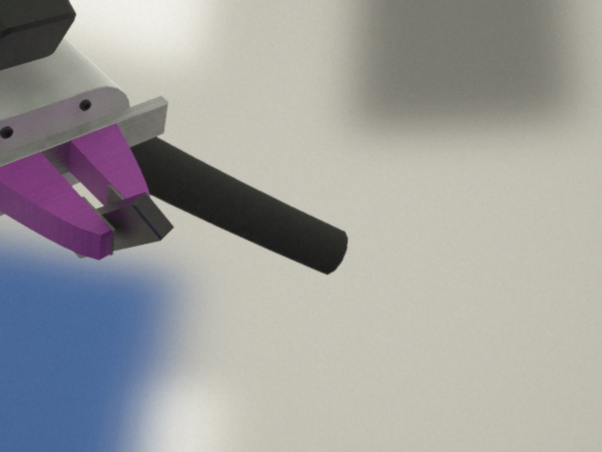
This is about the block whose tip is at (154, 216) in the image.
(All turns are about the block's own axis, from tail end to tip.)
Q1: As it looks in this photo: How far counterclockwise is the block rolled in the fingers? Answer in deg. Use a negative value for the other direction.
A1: 16
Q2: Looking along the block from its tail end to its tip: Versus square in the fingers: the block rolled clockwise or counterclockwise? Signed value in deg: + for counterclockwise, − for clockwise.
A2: -16
